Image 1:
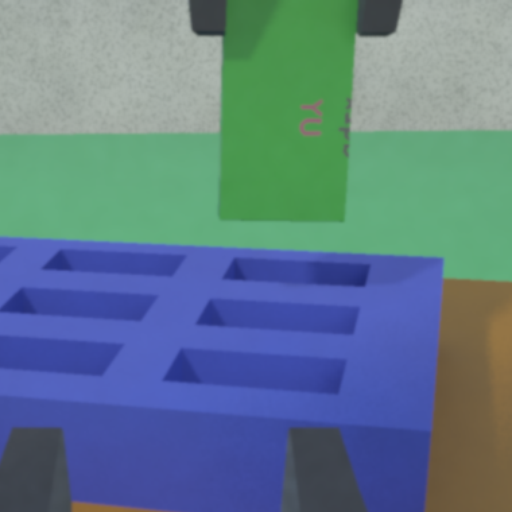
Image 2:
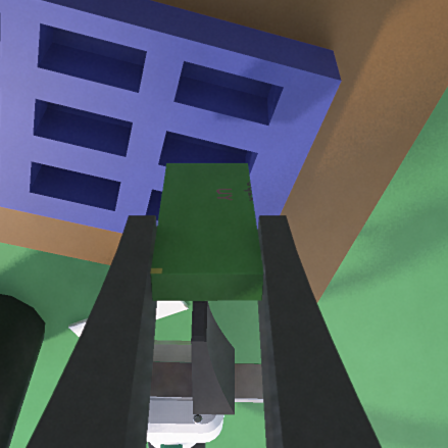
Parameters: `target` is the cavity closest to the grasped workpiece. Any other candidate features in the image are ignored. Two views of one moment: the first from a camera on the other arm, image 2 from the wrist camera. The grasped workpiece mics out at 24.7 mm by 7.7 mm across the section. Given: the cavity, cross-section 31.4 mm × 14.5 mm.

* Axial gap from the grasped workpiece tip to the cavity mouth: 17.9 mm
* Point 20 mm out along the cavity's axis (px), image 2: (204, 196)
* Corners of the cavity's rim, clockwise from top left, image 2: (166, 130), (258, 153), (245, 185), (157, 164)
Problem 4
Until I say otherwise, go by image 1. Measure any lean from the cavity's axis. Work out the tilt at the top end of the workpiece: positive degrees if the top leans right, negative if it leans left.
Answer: +2°
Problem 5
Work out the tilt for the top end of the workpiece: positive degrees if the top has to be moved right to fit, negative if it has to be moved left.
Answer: -2°
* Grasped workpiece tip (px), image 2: (207, 174)
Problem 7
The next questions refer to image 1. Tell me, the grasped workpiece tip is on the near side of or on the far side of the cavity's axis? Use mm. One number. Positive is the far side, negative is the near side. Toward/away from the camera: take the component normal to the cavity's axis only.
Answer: 7.2
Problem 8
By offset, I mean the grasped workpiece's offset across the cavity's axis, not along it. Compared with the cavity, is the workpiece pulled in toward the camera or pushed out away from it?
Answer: Pushed out
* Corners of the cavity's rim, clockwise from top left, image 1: (210, 298), (360, 306), (353, 335), (194, 324)
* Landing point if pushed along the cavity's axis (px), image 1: (279, 302)
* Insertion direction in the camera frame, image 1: [0.03, 0.89, 0.46]
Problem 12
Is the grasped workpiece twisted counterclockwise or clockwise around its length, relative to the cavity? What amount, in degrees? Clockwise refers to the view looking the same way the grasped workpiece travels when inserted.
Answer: 15 degrees counterclockwise
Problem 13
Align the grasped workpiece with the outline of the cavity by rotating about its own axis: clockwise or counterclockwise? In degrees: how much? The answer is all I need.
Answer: 15 degrees clockwise
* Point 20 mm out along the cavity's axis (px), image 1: (279, 219)
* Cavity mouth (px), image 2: (207, 159)
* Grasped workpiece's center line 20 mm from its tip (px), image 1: (284, 115)
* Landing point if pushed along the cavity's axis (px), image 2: (210, 141)
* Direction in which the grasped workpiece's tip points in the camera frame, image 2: [-0.01, -0.50, 0.87]
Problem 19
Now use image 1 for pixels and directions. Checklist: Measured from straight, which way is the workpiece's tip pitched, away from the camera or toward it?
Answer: The tip is pitched 11° toward the camera.
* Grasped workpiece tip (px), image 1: (280, 218)
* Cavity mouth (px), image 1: (278, 315)
